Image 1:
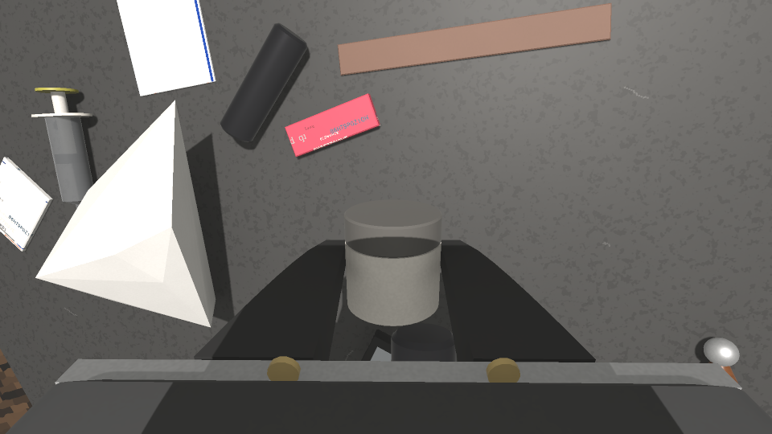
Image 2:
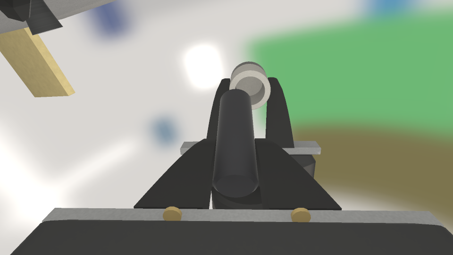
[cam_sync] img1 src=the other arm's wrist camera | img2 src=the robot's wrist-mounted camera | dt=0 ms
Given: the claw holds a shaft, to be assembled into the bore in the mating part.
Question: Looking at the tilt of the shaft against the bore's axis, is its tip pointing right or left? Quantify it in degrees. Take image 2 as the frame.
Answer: 0°
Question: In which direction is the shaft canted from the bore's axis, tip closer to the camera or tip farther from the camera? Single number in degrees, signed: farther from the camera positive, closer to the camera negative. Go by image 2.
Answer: -13
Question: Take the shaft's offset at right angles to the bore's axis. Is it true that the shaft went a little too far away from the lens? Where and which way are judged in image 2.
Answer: Yes
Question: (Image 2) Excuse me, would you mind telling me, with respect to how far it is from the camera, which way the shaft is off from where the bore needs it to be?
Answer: Too far from the camera
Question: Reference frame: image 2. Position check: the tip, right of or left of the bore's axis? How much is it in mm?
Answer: Left, 9.4 mm
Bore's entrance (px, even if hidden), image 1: (392, 301)
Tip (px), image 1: (423, 332)
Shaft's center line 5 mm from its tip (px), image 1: (423, 348)
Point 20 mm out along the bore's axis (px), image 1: (392, 357)
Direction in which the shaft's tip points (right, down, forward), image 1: [0.01, -1.00, -0.07]
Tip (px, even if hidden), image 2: (235, 100)
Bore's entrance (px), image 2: (249, 91)
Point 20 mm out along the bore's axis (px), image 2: (251, 102)
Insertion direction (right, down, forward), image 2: [0.05, -0.46, 0.88]
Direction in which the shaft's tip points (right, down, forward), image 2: [0.03, -0.66, 0.75]
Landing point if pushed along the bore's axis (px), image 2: (235, 96)
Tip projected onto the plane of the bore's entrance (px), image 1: (424, 306)
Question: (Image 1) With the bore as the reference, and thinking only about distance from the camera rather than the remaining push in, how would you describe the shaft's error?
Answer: Closer to the camera than the target
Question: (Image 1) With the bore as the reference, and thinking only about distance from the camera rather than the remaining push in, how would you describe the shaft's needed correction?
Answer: Further from the camera
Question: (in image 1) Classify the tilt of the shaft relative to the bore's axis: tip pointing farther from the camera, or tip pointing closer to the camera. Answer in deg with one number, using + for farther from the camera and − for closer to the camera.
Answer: 13
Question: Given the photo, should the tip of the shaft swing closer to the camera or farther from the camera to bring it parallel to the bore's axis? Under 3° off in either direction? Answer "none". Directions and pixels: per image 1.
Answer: Closer
